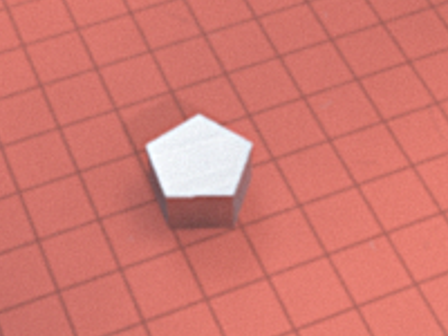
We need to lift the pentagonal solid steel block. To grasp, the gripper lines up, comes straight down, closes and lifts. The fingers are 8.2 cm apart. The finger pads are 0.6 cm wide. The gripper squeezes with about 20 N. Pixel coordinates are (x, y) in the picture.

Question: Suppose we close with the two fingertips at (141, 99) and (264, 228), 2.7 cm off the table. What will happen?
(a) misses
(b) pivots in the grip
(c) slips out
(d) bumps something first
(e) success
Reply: a
